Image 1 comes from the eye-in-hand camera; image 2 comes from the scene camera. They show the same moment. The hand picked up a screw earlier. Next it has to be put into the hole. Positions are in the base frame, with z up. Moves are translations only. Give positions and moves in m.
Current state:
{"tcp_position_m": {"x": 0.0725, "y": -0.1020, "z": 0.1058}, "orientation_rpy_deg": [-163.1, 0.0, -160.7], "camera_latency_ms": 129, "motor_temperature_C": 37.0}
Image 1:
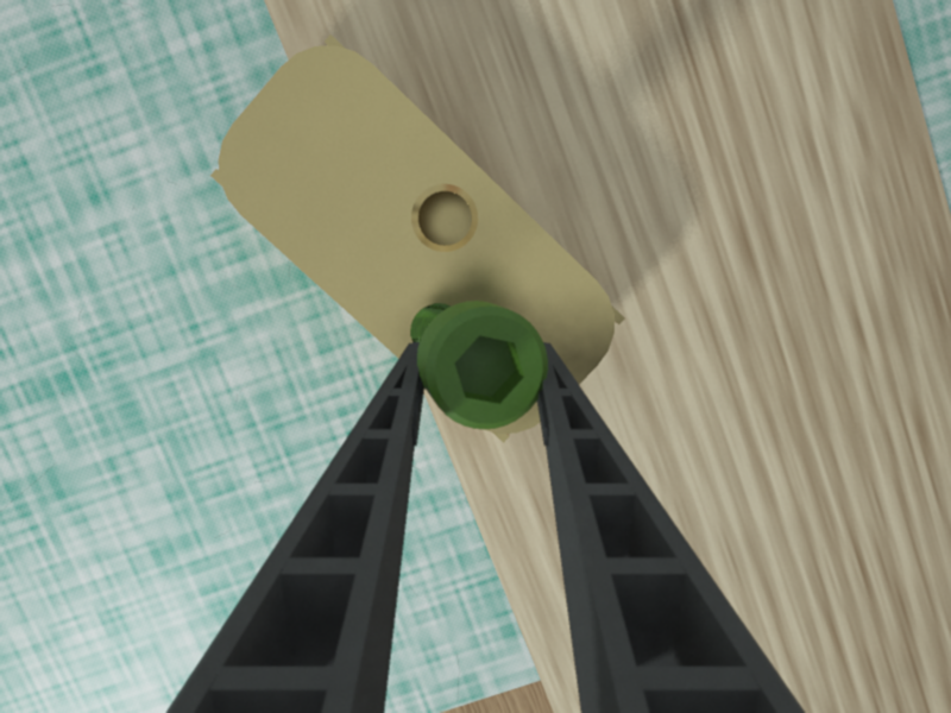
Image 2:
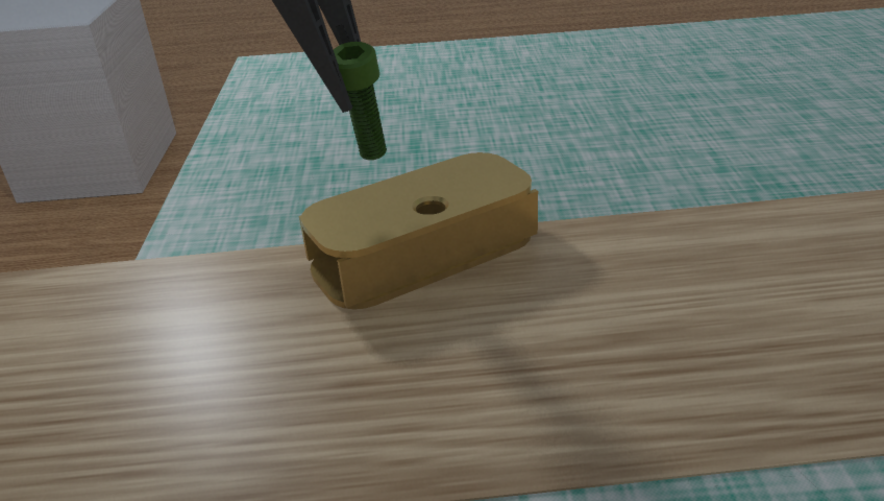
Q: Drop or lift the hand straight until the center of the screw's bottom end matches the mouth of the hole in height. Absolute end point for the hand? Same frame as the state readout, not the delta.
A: {"x": 0.0725, "y": -0.1020, "z": 0.0752}
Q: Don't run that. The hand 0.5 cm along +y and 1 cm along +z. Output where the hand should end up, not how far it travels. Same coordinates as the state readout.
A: {"x": 0.0725, "y": -0.0970, "z": 0.1158}
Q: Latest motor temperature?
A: 37.0 C
